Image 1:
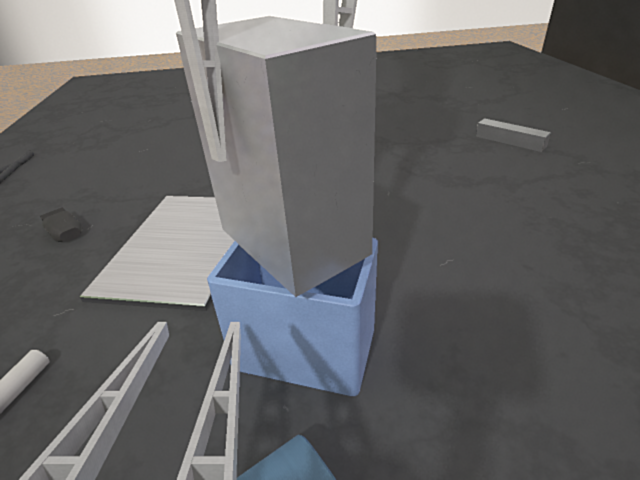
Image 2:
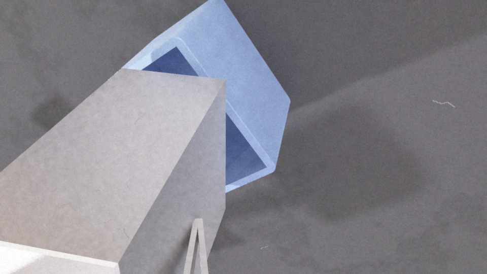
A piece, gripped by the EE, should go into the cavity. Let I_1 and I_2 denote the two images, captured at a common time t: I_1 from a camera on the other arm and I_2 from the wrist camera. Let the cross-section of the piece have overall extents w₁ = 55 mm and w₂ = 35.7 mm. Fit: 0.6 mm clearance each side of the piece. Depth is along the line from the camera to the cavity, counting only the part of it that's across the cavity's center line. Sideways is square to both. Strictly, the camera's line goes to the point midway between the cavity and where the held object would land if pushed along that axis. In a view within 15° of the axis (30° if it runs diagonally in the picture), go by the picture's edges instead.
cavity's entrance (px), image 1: (295, 258)
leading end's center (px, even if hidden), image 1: (293, 242)
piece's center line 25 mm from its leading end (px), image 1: (286, 188)
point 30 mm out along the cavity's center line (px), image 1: (289, 196)
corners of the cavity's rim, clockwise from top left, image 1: (251, 226), (370, 241), (352, 299), (214, 277)
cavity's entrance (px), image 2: (186, 131)
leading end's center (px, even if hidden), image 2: (178, 143)
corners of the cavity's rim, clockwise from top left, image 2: (104, 94), (176, 46), (267, 167), (194, 199)
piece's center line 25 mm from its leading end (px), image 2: (151, 185)
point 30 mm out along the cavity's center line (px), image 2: (157, 179)
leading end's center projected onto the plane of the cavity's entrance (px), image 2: (185, 131)
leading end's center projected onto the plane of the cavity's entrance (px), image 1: (295, 258)

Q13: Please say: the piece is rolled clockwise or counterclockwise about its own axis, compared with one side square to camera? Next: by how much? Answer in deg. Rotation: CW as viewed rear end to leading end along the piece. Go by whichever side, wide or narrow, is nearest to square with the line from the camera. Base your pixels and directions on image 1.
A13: 30° counterclockwise

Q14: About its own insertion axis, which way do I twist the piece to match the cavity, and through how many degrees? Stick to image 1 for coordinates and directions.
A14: Counterclockwise, through 36 degrees.

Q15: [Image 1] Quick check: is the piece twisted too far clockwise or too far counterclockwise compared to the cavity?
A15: clockwise

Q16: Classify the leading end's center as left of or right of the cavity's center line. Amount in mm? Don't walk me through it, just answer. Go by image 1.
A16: 0.4 mm left

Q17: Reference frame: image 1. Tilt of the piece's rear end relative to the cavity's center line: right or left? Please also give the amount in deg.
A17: 1° left

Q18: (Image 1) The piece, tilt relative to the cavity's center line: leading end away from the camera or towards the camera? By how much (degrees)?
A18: 0°

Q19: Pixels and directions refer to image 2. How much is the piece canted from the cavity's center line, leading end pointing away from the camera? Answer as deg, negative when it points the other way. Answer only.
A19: 0
